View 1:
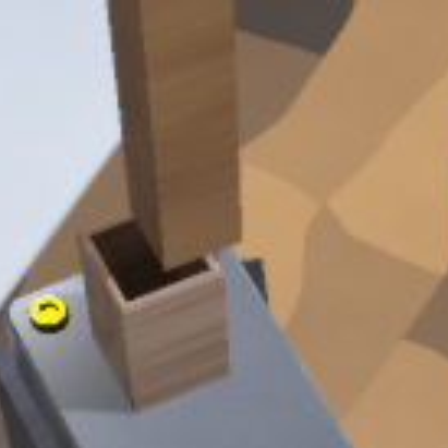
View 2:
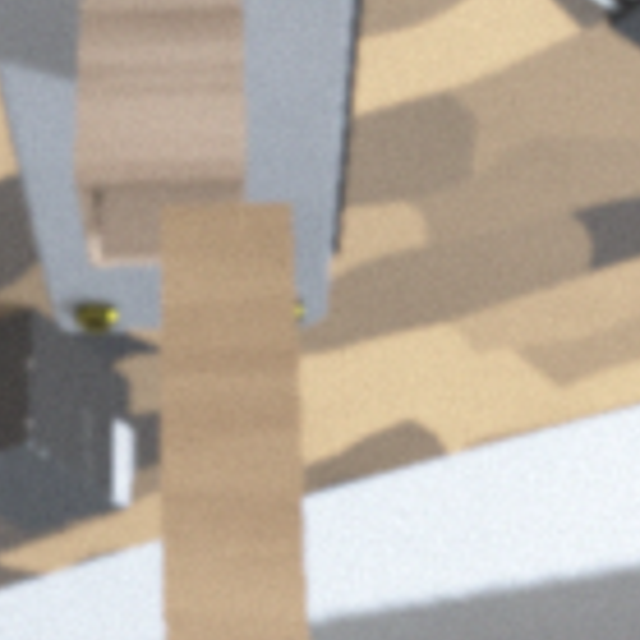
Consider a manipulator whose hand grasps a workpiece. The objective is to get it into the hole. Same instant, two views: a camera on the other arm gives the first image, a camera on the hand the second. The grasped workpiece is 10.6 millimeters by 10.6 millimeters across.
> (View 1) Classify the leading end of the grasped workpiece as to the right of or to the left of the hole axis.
right
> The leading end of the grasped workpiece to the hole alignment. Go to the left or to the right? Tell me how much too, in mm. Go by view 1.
4.9 mm left
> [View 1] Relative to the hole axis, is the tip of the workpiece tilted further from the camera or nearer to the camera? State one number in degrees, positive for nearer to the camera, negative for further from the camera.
0
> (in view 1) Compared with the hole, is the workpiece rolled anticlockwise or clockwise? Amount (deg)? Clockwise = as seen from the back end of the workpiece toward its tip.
0 degrees
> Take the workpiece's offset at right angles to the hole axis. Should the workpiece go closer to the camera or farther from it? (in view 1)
Closer
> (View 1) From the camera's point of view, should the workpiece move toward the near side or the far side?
Toward the near side.
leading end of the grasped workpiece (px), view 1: (186, 225)
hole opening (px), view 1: (149, 252)
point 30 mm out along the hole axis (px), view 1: (130, 75)
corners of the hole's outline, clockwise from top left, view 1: (88, 235), (172, 203), (211, 269), (126, 302)
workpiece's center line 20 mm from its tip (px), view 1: (177, 109)
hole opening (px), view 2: (164, 223)
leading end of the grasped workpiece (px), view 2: (227, 238)
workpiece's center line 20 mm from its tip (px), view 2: (231, 448)
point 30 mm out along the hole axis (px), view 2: (164, 545)
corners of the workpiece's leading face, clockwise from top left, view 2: (161, 205), (292, 202), (288, 270), (167, 272)
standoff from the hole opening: 1.9 mm
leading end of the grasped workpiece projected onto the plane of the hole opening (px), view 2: (226, 220)
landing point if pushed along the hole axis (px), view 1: (186, 236)
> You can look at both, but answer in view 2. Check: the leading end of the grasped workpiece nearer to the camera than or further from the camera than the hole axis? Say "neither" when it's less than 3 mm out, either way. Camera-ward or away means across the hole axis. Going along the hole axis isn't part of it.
neither
